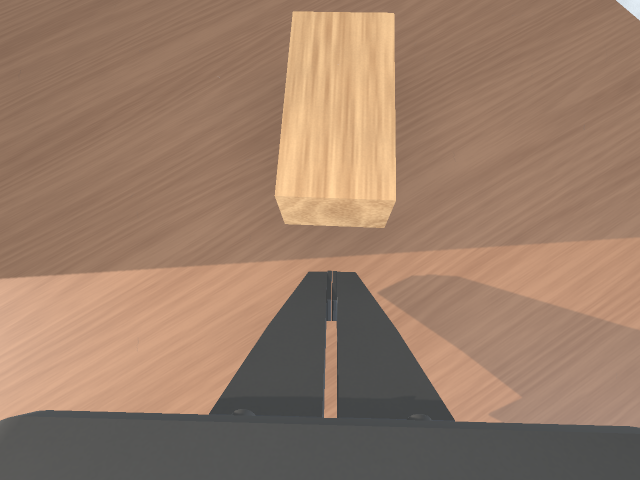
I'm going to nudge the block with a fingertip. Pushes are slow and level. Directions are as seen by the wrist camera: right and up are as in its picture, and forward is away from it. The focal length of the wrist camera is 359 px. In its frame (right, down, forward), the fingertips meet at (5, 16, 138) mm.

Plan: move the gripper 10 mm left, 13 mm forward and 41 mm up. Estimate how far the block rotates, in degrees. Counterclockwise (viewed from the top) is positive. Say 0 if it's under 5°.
-6
